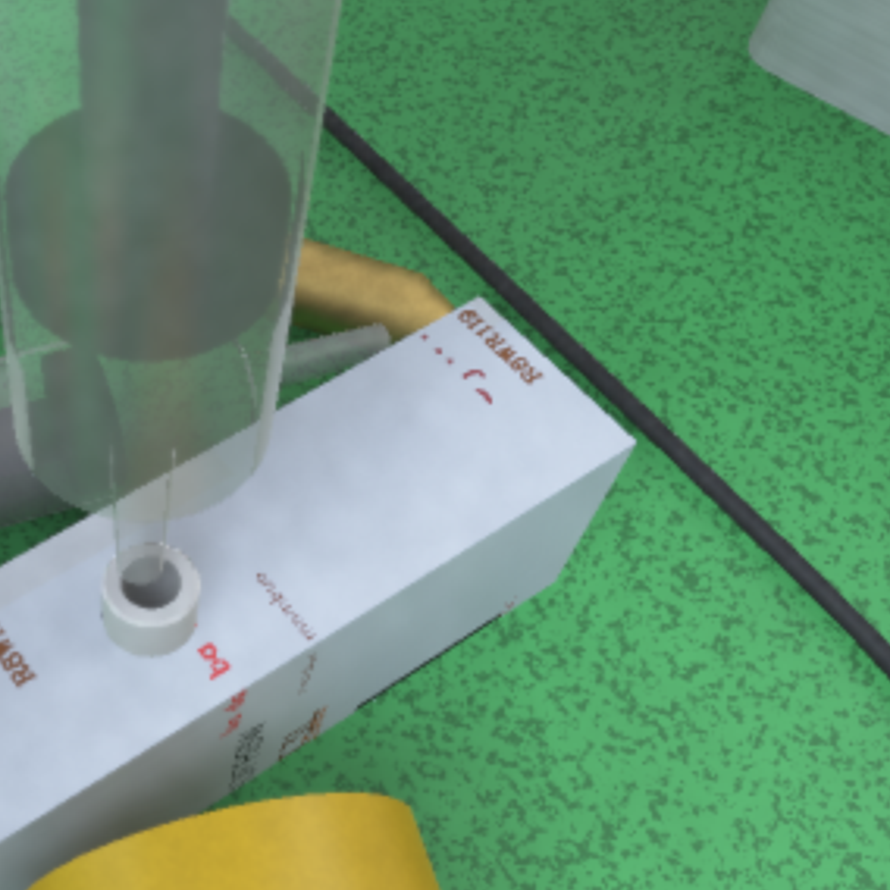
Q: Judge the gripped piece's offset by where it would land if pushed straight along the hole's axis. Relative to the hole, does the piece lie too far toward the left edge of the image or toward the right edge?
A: It lies too far toward the left edge.
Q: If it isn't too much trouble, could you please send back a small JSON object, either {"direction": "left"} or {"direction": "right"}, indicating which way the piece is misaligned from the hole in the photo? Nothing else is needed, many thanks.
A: {"direction": "left"}
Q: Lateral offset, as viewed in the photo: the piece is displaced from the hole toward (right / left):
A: Left
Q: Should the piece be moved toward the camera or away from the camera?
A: toward the camera
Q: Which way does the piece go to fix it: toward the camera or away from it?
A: Toward the camera, 0.6 mm.
